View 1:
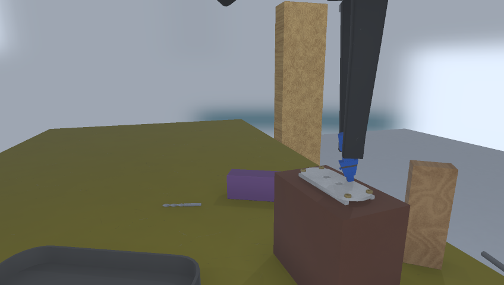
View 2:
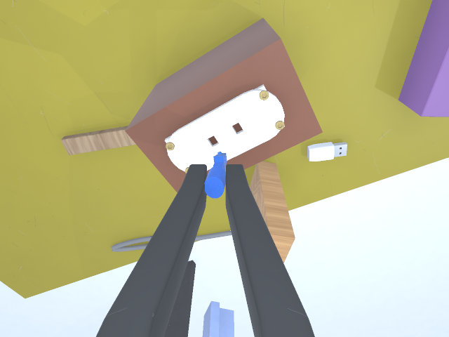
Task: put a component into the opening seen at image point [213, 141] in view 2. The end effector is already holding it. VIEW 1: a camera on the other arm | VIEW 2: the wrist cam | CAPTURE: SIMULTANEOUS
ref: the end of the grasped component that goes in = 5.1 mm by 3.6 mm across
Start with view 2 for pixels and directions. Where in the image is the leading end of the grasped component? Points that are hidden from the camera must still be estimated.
(223, 156)
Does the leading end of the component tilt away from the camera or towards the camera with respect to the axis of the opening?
Away
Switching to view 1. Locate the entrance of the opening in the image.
(338, 183)
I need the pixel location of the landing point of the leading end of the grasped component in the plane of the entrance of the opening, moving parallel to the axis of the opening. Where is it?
(350, 181)
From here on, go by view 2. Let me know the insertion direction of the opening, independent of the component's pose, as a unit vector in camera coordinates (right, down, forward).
[0.00, -0.54, 0.84]
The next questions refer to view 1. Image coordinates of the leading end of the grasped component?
(350, 180)
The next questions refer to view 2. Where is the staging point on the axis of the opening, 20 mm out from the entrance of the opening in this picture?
(211, 159)
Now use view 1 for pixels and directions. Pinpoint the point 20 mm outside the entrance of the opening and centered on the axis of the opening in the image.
(340, 159)
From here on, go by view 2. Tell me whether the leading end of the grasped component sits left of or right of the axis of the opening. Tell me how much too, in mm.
Right, 6.5 mm
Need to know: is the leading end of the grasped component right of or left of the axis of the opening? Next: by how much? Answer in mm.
Right, 6.5 mm
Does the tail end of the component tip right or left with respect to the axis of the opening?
Left
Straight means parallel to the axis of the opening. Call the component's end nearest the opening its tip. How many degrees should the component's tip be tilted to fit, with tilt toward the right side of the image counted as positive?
-6.1°
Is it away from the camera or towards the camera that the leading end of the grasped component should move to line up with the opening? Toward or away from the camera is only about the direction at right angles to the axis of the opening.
Towards
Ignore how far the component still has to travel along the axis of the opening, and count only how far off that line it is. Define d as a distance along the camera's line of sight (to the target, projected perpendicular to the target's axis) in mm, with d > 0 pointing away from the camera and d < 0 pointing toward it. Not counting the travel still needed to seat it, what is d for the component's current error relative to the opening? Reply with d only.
9.3
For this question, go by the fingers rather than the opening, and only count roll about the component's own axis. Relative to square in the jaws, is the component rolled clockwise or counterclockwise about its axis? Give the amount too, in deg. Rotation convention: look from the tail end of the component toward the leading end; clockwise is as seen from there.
Unclear from this view: probably between 5.0 degrees clockwise and 24.0 degrees counterclockwise. A closer look or another angle would help.
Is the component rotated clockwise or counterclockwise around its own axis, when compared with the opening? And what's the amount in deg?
Can't tell exactly from this view: somewhere between 42.0 degrees clockwise and 13.0 degrees clockwise. A closer look or another angle would help.
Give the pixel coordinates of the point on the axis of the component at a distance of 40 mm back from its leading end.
(214, 187)
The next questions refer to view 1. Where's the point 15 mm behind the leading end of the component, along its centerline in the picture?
(348, 163)
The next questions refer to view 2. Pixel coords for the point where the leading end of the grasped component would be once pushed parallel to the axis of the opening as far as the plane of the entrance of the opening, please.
(223, 156)
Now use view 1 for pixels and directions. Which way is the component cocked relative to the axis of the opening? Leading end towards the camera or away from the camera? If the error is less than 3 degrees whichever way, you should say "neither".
Away
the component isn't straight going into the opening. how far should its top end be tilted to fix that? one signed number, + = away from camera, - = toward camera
+7.3°
